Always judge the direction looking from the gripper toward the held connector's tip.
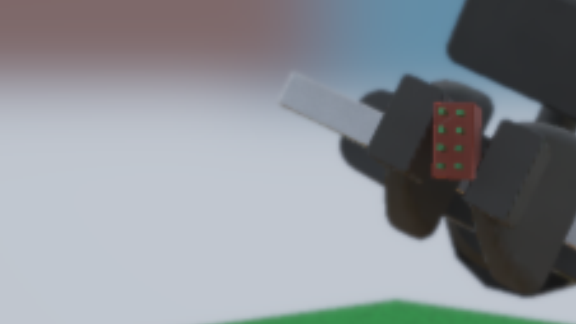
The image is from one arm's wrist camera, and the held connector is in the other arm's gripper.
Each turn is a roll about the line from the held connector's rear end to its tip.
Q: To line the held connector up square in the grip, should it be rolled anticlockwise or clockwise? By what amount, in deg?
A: anticlockwise, 23 degrees
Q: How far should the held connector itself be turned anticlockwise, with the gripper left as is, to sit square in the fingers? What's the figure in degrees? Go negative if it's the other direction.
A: 23
